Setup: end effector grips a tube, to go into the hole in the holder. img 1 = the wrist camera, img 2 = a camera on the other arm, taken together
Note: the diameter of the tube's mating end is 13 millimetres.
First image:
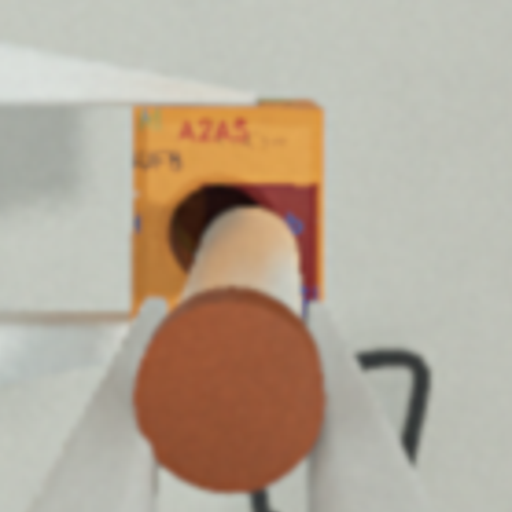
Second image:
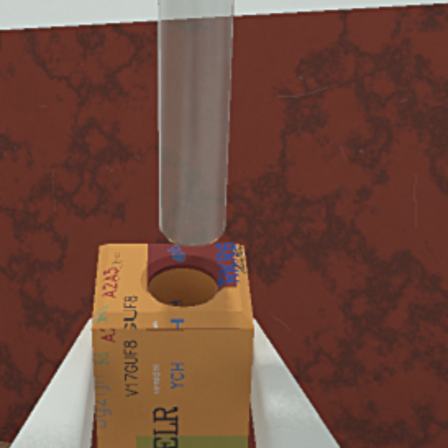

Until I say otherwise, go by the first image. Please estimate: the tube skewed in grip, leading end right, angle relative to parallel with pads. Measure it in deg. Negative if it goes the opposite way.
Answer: 1

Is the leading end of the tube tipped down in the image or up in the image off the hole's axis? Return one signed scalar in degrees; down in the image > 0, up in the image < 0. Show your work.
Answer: Leading end at [249, 255]
50 mm back along its center line: [242, 303]
If it were straight, that would be at [253, 303]
The difference has a component of 0.2 px down in the image
At about 9.14 px/mm, that's 0.2 / 9.14 = 0.0 mm
Its rear end leans asin(0.0 / 50) = 0° that way
Answer: 0

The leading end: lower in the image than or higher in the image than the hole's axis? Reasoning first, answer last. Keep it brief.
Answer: Leading end at [249, 255], hole at [218, 234]
Gap along the axis ≈ 9.2 mm
Pushed straight in, it lands at [248, 248]
Its miss has a component of 13.6 px down in the image
Scale that way ≈ 7.24 px/mm
Offset = 13.6 / 7.24 = 1.9 mm
Answer: lower

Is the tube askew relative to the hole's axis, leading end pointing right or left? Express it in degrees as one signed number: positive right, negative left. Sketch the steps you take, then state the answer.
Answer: Leading end at [249, 255]
50 mm back along its center line: [242, 303]
If it were straight, that would be at [253, 303]
The difference has a component of 11.3 px left
At about 9.17 px/mm, that's 11.3 / 9.17 = 1.2 mm
Its rear end leans asin(1.2 / 50) = 1° that way, so its leading end points right
Answer: 1

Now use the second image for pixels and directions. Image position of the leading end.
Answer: [192, 229]

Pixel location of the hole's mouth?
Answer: [183, 279]

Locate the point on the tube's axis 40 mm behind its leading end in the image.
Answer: [195, 42]

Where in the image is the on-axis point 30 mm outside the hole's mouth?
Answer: [184, 147]

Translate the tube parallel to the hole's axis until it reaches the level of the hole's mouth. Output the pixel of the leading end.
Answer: [191, 267]

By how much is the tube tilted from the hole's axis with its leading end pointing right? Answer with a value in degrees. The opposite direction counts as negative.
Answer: 0

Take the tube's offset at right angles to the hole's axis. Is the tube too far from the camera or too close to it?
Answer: Too far from the camera, by 4.2 mm.

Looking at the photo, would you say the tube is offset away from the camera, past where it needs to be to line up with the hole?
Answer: Yes
